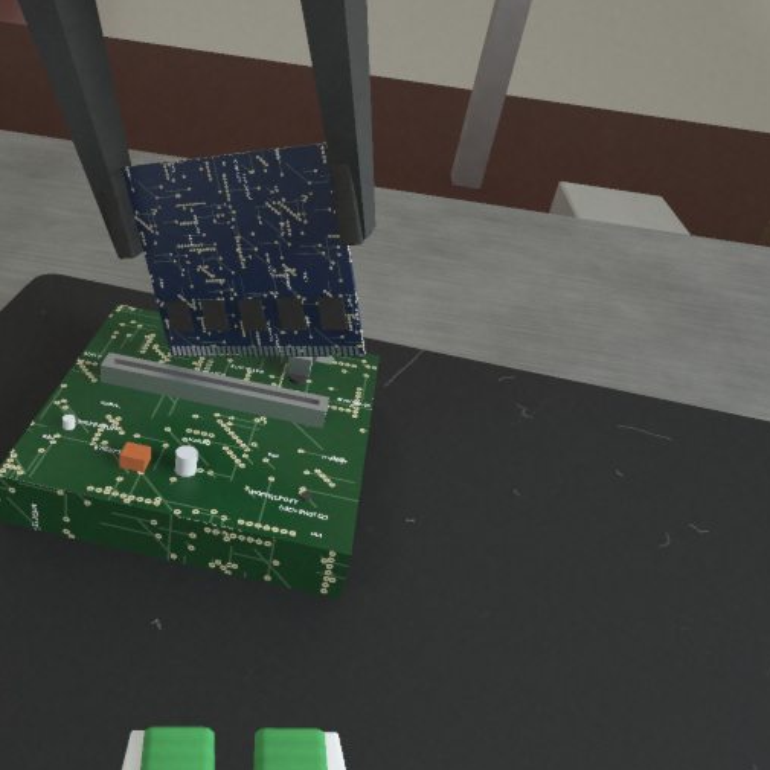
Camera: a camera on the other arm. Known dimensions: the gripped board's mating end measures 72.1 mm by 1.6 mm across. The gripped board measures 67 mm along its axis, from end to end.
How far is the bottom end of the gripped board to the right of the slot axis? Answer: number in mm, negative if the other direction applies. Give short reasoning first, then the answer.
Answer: Leading end at [263, 355], slot at [214, 381]
Gap along the axis ≈ 12.8 mm
Pushed straight in, it lands at [258, 387]
Its miss has a component of 44.3 px right
Scale that way ≈ 2.89 px/mm
Offset = 44.3 / 2.89 = 15.3 mm
Answer: 15.3
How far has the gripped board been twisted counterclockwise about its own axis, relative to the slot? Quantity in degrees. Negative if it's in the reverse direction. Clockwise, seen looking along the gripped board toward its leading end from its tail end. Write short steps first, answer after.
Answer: Across its leading end, its midline runs from [175, 355] to [360, 356]
Matched to the slot, that would run from [167, 365] to [365, 346]
So it's rolled about 13° clockwise
Answer: -13
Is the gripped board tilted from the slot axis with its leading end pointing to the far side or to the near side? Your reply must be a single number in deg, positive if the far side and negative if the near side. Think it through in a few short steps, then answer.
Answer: If it were straight, the gripped board would be seen about 59° from end-on
It's seen about 67° from end-on
Its tail end leans 67 - 59 = 8° to the far side, so its leading end points to the near side
Answer: -8
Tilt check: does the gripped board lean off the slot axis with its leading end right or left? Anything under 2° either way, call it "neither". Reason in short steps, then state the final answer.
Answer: Leading end at [263, 355]
50 mm back along its center line: [232, 211]
If it were straight, that would be at [282, 216]
The difference has a component of 50.0 px left
At about 3.25 px/mm, that's 50.0 / 3.25 = 15.4 mm
Its tail end leans asin(15.4 / 50) = 18° that way, so its leading end points right
Answer: Right
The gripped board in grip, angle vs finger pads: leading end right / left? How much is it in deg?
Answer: 0°
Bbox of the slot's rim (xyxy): [111, 358, 319, 405]
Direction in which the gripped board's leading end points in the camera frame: [0.20, 0.88, 0.44]
